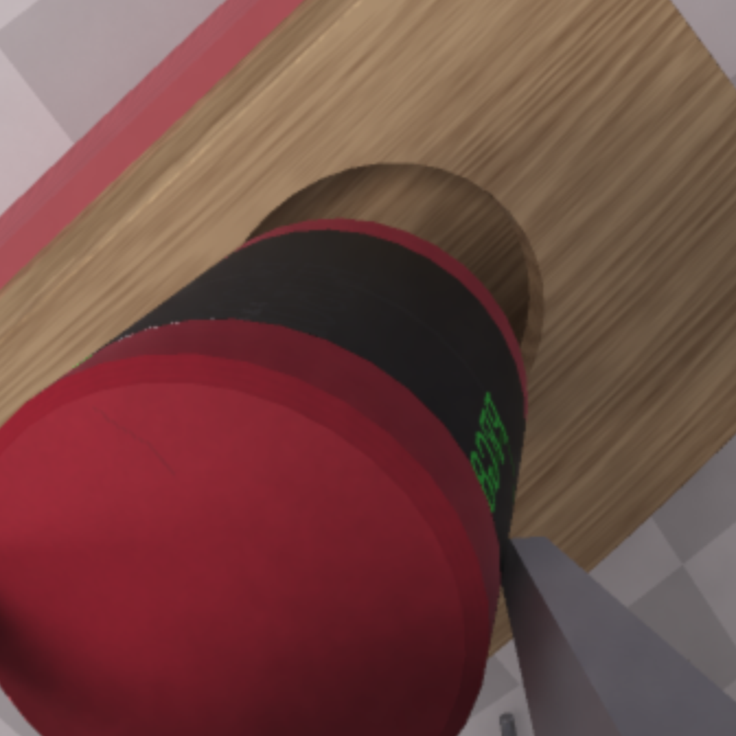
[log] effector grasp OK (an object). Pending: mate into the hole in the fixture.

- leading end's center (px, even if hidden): (345, 394)
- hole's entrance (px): (383, 331)
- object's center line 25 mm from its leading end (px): (305, 460)
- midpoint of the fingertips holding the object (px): (239, 566)
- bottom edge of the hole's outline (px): (375, 482)
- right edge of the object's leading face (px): (514, 405)
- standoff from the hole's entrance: 25 mm
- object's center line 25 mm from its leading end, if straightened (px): (387, 473)
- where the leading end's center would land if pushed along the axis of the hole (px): (312, 334)
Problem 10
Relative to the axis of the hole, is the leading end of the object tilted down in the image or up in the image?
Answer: down
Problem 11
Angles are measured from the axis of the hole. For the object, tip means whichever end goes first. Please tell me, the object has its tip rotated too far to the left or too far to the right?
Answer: Too far to the right.
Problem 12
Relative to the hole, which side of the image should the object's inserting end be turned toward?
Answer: Left
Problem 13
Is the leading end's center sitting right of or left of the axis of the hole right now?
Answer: left
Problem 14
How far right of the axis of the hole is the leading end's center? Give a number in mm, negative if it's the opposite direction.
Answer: -12
